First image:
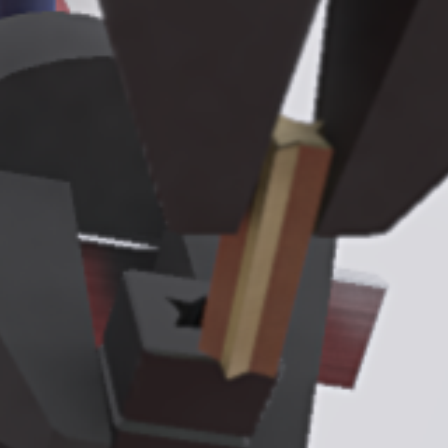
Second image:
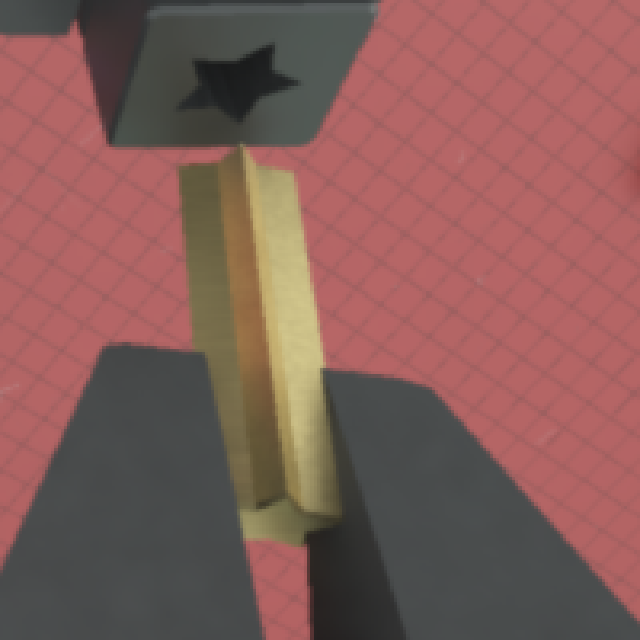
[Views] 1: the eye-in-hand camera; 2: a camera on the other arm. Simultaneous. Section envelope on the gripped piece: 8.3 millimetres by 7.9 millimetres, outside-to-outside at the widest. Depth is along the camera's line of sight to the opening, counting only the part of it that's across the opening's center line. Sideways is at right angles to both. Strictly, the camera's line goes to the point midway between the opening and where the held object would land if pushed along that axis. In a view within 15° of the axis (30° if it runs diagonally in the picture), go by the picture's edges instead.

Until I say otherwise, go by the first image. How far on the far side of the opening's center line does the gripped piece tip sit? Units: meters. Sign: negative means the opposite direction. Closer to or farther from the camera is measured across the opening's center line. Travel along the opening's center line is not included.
-0.007
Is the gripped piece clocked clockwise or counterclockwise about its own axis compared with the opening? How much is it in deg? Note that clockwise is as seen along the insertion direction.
23° counterclockwise
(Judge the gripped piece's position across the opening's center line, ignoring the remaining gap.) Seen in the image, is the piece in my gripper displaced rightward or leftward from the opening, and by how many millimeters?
Rightward, 5 mm
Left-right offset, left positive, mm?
-5 mm
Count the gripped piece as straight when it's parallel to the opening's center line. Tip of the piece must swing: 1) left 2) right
1
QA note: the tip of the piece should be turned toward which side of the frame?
Left
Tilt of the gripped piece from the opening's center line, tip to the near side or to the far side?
Far side
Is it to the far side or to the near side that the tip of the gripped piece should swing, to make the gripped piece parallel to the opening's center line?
Near side
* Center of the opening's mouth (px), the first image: [202, 316]
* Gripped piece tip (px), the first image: [239, 357]
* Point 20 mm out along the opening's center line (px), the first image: [263, 164]
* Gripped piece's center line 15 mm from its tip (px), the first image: [266, 239]
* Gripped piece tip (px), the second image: [231, 176]
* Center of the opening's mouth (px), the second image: [236, 84]
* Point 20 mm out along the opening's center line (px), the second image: [323, 331]
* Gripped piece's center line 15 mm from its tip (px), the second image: [252, 351]
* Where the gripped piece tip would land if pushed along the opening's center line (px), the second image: [226, 160]
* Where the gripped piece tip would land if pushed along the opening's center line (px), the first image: [234, 369]
